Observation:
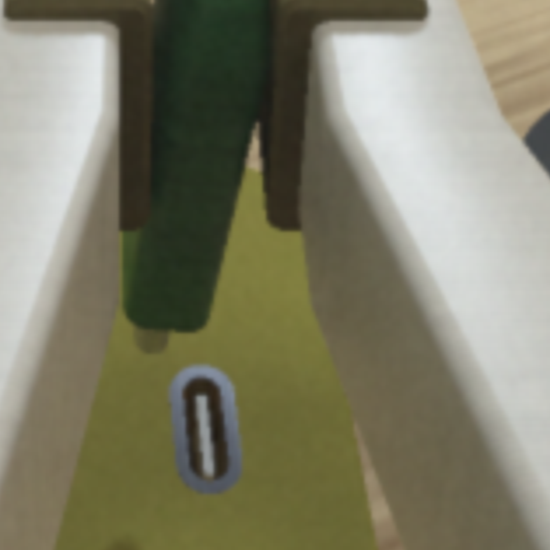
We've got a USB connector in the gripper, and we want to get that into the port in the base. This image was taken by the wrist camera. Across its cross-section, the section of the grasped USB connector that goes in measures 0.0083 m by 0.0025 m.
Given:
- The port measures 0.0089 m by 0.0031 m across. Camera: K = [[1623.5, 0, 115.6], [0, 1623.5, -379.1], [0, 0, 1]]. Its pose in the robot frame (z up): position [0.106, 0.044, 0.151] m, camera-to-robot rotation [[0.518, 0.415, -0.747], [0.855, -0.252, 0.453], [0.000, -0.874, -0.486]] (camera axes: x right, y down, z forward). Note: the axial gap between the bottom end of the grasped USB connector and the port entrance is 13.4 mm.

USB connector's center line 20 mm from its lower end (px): (189, 117)
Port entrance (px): (205, 427)
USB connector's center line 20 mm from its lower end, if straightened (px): (152, 111)
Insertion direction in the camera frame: [0.00, 0.87, 0.49]
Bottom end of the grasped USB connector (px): (149, 306)
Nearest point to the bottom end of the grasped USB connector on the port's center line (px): (210, 313)

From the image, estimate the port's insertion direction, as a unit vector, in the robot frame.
[0.00, 0.00, -1.00]

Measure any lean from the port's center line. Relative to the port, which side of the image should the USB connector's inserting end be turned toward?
Right

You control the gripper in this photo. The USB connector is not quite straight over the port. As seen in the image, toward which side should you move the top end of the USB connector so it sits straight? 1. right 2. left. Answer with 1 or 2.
2
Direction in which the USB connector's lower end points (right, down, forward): [-0.13, 0.86, 0.50]

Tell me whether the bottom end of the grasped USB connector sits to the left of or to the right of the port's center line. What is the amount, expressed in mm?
4.5 mm left

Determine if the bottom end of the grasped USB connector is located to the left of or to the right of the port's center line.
Left

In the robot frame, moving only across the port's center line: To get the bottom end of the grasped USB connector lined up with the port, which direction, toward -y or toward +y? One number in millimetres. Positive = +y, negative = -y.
3.5

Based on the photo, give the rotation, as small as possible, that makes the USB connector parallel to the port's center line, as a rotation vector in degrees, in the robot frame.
[6, -5, 0]
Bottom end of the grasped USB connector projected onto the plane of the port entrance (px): (148, 421)
